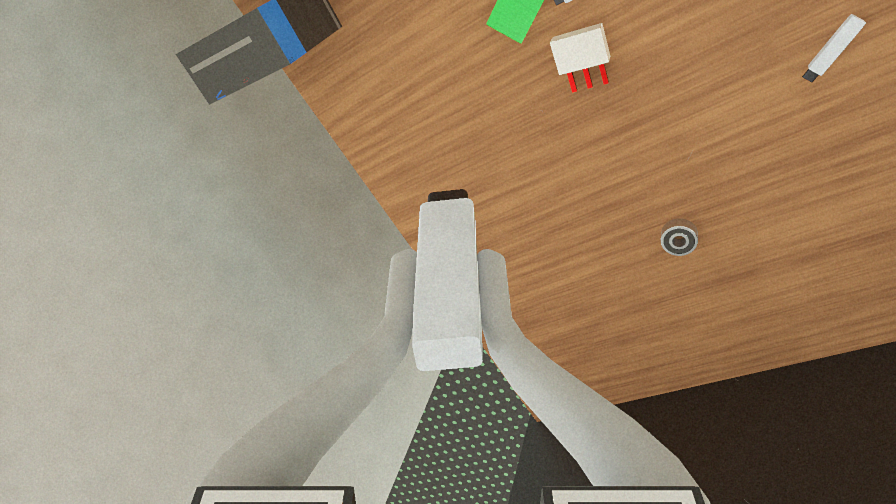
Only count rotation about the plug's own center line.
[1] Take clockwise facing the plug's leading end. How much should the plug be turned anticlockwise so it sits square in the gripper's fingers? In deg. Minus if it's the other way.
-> 7
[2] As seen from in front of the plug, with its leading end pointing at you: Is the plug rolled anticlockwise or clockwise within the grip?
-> clockwise
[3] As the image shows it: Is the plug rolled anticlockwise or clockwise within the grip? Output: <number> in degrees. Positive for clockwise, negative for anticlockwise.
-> -7
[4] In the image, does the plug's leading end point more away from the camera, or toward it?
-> away
